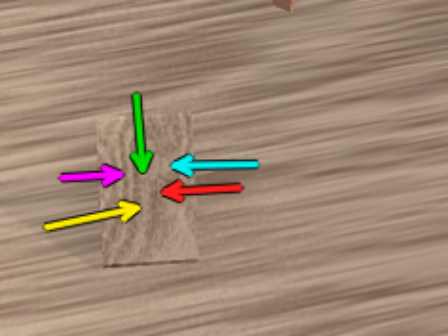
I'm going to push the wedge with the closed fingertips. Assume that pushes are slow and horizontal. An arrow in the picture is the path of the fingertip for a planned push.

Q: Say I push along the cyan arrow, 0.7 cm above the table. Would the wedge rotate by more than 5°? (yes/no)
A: yes
